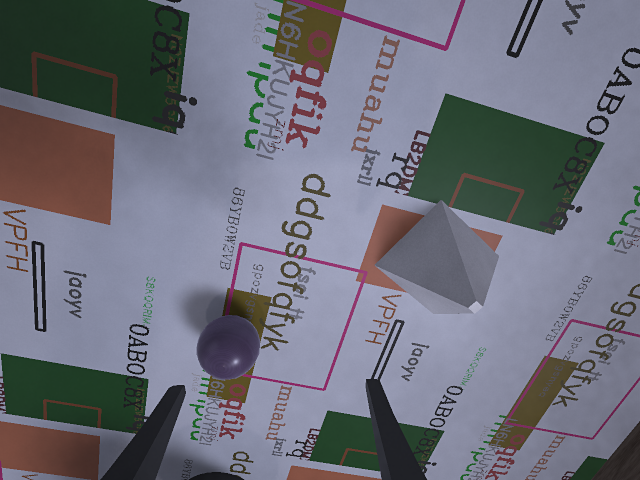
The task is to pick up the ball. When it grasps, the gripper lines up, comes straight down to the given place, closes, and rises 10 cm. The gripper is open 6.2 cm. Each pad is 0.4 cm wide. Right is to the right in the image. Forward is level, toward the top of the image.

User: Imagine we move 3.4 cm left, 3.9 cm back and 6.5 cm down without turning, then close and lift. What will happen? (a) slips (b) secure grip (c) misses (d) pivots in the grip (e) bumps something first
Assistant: b

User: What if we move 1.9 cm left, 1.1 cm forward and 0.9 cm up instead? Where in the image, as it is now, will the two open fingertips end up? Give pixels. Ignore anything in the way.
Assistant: (106, 386) and (310, 379)

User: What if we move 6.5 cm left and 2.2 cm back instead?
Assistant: (11, 439) and (185, 433)
